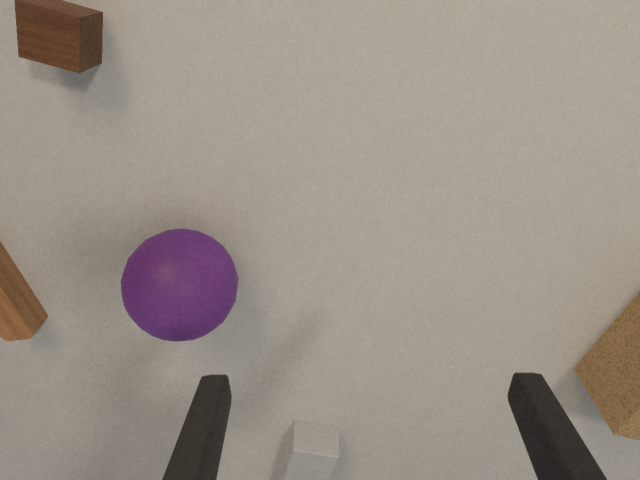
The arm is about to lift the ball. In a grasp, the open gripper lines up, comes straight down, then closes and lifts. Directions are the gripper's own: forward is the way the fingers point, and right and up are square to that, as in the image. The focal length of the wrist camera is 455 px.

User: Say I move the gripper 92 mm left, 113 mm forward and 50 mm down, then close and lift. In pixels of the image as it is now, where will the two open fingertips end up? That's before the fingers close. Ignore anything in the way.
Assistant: [110, 285] and [248, 283]

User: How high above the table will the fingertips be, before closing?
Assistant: 27 mm

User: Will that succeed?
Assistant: Yes
